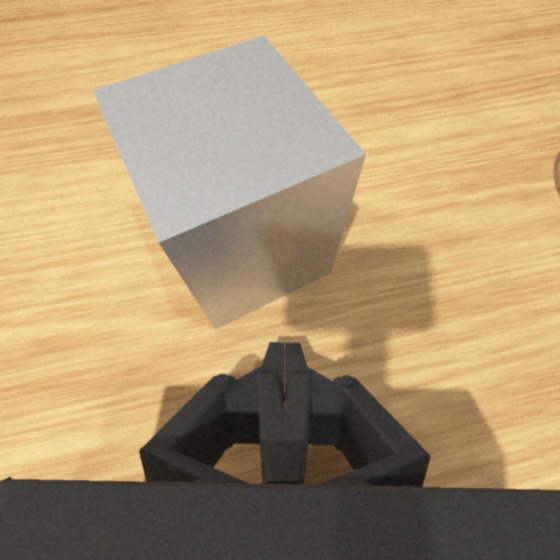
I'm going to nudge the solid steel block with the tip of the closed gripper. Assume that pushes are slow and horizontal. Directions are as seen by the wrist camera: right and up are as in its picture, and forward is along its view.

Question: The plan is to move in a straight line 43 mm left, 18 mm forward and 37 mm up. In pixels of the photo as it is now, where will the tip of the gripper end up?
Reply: [190, 276]

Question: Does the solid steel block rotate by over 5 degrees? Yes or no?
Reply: Yes
